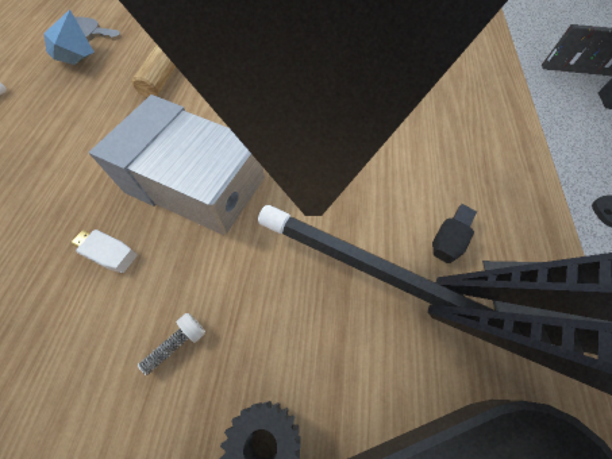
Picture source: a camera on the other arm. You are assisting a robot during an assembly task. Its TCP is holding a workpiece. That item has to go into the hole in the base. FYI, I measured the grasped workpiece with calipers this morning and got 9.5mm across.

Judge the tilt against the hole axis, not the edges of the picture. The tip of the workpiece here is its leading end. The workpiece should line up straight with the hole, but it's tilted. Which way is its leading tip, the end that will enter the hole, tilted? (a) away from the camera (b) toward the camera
b
